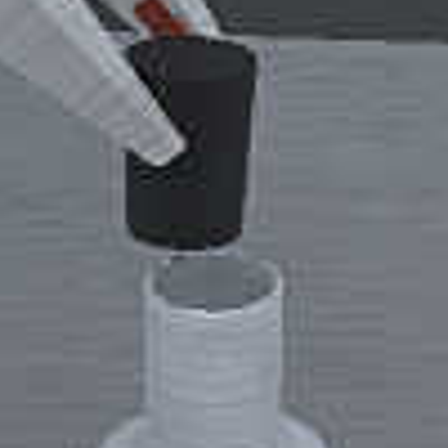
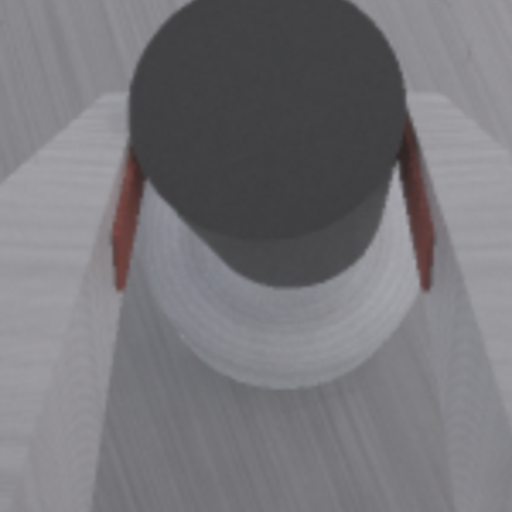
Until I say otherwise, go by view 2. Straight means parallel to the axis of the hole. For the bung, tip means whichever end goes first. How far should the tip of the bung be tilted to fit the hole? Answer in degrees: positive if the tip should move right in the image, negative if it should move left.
-4°
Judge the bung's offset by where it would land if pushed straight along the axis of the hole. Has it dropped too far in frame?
Yes
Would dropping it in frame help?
No
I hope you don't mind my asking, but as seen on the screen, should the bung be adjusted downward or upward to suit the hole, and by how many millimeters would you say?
Upward, 7.1 mm
